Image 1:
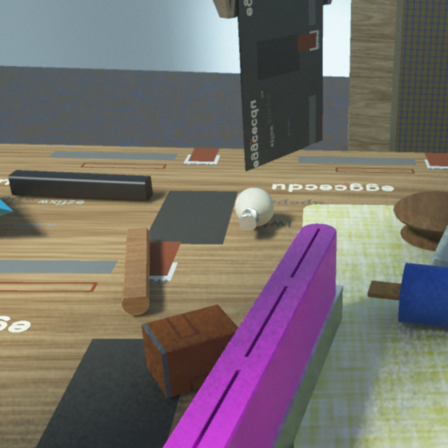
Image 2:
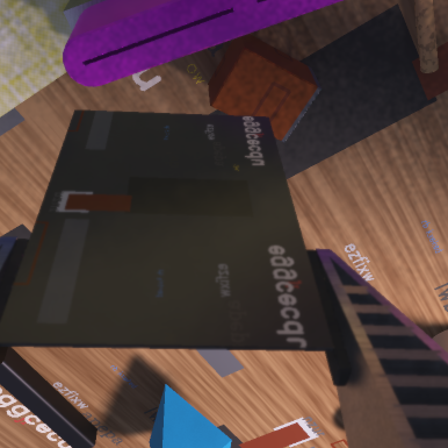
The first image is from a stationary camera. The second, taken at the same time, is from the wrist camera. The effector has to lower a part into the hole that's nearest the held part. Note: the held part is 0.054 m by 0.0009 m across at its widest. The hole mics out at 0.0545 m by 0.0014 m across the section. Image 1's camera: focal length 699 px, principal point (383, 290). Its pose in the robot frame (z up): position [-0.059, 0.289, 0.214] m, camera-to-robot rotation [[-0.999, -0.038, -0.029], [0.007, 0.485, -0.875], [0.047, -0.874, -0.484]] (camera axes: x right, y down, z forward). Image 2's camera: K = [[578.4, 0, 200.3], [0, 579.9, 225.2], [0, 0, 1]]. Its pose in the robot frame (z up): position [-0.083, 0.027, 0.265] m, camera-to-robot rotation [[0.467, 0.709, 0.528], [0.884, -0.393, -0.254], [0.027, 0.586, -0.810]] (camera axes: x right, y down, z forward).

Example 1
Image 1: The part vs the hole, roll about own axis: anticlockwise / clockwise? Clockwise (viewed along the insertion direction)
Clockwise
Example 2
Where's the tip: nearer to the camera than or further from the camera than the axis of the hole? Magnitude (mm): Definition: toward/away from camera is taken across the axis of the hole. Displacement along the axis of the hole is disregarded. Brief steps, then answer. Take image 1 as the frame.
Image 1: tip at (286, 155), hole at (306, 251)
Image 2: tip at (172, 114), hole at (156, 37)
Let g be the gap along the axis, d the offset away from image 1's camera, and s the offset to the right in image 1
s ≈ -8.4 mm
In image 1 it looks 42.0 mm out along the axis: 0.9 g + 0.44 d + 0.01 s = 42.0
In image 2 it looks 6.6 mm across the axis (right is positive): -0.74 d - 0.68 s = 6.6
Solving: g = 47.3 mm, d = -1.2 mm
Answer: Nearer, 1.2 mm
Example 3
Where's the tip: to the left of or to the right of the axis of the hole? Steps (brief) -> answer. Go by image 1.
Tip at (286, 155), hole at (306, 251)
Gap along the axis ≈ 47.4 mm
Pushed straight in, it lands at (288, 252)
Its miss has a component of 17.8 px to the left
Scale that way ≈ 2.13 px/mm
Offset = 17.8 / 2.13 = 8.4 mm
Answer: Left
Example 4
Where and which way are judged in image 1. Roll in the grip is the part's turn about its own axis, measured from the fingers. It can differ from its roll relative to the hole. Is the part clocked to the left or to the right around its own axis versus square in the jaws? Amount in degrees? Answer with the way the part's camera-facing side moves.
Right, 1 degree
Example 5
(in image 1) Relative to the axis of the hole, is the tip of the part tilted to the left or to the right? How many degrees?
0 degrees
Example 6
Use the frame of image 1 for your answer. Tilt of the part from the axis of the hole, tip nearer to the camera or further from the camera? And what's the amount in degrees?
0 degrees
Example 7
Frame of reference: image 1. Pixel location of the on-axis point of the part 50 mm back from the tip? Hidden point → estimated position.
(284, 35)
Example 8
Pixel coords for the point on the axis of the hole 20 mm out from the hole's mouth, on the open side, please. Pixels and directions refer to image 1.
(306, 211)
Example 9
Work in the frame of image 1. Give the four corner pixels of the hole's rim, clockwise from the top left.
(317, 229), (320, 229), (293, 276), (290, 276)
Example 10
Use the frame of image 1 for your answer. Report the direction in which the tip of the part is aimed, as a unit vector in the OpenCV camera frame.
[-0.05, 0.87, 0.48]
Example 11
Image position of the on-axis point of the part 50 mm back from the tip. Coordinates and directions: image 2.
(169, 217)
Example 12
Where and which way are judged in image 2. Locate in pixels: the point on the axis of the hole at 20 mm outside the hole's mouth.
(154, 58)
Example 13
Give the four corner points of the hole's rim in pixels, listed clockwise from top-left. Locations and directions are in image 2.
(85, 61), (230, 8), (231, 12), (86, 64)
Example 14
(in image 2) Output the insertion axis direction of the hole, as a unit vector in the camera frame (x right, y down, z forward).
[-0.03, -0.59, 0.81]
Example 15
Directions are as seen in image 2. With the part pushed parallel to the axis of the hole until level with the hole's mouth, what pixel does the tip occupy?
(174, 55)
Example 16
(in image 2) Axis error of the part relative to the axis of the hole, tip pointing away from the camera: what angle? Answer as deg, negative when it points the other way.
0
